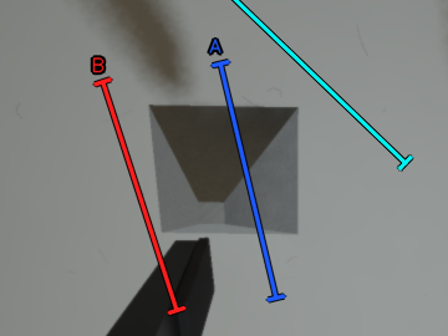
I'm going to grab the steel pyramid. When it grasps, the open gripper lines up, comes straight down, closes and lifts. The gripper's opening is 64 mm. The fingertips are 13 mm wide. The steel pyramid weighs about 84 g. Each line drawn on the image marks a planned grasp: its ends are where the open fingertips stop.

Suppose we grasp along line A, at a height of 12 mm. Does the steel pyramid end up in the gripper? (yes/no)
no
